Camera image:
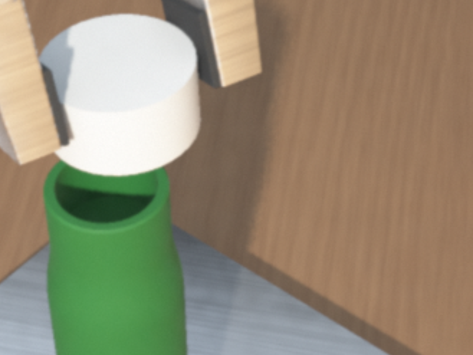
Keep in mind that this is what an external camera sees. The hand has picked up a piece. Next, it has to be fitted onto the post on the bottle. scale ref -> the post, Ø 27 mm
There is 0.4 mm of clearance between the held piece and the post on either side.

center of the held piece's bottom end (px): [123, 124]

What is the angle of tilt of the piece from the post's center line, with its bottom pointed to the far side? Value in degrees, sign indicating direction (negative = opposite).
-3

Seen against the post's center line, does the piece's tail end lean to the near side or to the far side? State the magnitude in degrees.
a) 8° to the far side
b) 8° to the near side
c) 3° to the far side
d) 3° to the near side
c

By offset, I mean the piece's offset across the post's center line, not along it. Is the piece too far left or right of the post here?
right

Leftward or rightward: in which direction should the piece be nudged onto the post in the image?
Leftward
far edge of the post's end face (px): [102, 143]
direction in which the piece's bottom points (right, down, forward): [0.11, 0.73, 0.68]
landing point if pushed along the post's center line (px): [127, 184]

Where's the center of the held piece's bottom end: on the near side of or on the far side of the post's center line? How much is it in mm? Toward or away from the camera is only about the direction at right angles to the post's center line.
near side, 0.3 mm
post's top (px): [105, 185]
